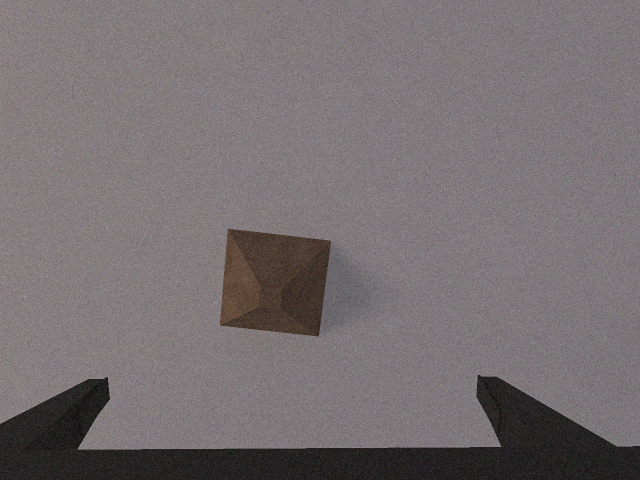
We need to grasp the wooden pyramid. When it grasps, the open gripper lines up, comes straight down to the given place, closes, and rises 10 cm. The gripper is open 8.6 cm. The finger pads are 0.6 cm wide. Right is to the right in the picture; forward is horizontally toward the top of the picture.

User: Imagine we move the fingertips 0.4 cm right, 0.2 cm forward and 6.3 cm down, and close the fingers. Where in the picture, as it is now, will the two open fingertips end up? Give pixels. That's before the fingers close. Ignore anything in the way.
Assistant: [189, 293] and [436, 291]

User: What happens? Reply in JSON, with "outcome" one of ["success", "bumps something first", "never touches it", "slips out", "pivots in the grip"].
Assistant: {"outcome": "slips out"}

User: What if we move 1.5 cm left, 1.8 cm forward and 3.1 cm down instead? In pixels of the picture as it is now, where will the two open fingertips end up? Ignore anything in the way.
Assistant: [92, 274] and [396, 272]

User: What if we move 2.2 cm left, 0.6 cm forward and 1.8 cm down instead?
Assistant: [49, 333] and [375, 331]
